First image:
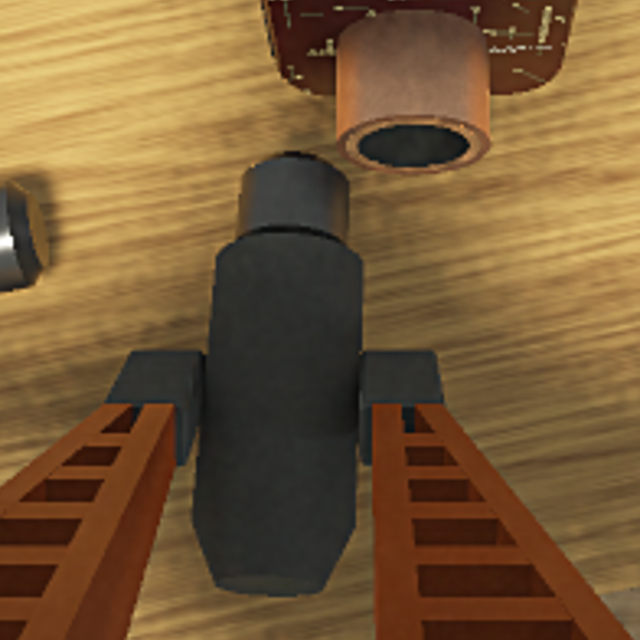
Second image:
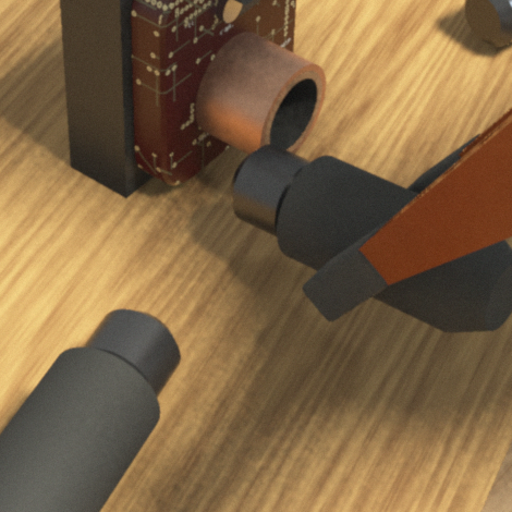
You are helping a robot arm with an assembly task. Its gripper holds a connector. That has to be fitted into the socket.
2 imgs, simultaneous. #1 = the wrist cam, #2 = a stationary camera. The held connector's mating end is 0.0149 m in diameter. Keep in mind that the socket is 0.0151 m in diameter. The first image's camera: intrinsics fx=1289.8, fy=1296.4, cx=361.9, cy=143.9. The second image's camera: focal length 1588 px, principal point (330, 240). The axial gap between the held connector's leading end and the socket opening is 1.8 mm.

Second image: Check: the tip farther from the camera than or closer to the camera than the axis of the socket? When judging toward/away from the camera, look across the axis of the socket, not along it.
Closer
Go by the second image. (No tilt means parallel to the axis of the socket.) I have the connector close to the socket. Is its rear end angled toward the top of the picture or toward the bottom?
Top
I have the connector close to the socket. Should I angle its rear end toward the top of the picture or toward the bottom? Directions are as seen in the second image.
Bottom
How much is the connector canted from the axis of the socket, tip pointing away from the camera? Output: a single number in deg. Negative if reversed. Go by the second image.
6
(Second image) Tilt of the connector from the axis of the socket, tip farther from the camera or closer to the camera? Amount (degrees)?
Farther, 6 deg
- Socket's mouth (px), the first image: (413, 146)
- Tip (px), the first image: (296, 169)
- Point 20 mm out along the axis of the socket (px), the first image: (415, 291)
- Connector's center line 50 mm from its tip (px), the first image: (271, 548)
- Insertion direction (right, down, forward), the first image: [0.00, -0.92, 0.39]
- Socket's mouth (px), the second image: (293, 115)
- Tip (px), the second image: (248, 178)
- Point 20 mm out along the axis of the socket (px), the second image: (382, 161)
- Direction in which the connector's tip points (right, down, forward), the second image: [-0.80, -0.38, 0.46]
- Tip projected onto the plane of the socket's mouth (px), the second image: (240, 174)
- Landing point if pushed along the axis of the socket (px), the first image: (296, 157)
